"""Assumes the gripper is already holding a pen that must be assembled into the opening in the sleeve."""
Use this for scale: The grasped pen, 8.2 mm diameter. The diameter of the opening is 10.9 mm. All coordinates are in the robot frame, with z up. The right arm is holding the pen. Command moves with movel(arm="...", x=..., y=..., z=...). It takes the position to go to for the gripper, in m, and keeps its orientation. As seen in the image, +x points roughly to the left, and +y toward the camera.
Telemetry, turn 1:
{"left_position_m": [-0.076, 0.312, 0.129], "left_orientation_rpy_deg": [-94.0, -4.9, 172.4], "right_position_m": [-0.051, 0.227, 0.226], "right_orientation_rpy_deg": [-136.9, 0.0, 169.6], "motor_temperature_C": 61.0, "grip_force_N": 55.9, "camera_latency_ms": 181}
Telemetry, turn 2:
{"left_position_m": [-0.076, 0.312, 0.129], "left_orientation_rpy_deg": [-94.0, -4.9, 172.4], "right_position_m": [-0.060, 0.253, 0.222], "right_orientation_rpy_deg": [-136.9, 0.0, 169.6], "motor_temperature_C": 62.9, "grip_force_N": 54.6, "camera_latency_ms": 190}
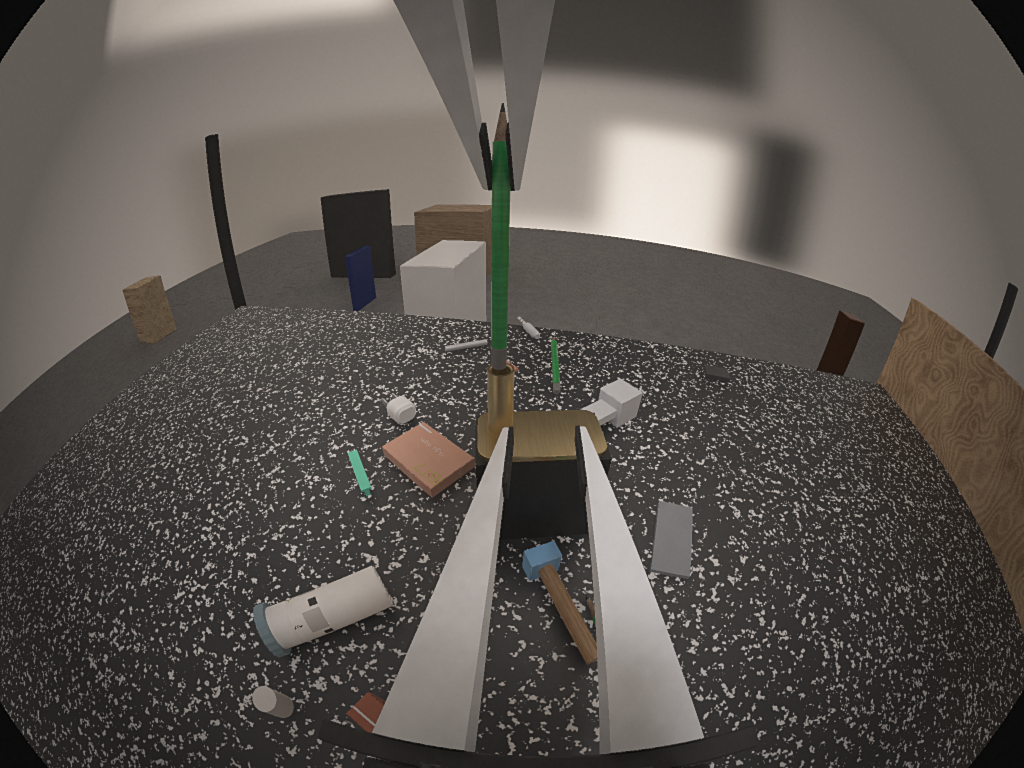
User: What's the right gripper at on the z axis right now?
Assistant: 0.222 m
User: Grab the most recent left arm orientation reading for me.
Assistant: [-94.0, -4.9, 172.4]
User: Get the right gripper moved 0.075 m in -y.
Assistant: movel(arm="right", x=-0.060, y=0.178, z=0.222)
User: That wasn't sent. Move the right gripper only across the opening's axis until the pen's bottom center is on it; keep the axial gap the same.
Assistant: movel(arm="right", x=-0.061, y=0.252, z=0.222)
